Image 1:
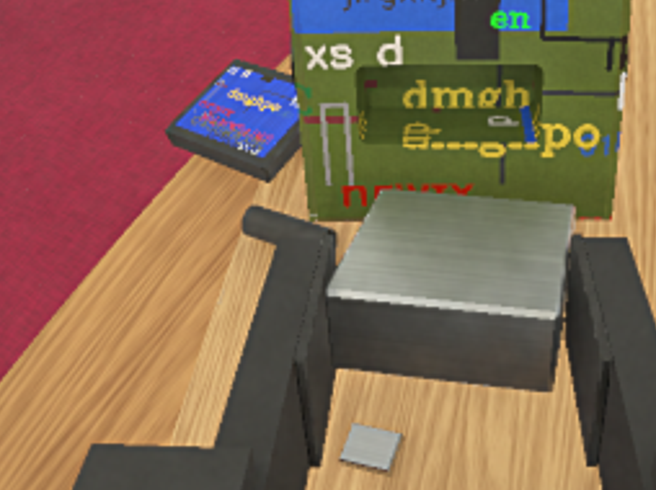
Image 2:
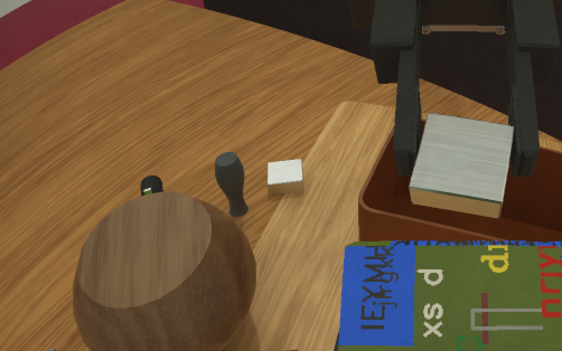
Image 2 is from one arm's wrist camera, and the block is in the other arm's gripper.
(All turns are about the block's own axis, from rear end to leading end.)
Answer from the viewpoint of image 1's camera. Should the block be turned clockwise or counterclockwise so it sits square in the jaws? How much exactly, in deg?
counterclockwise, 0.2 deg
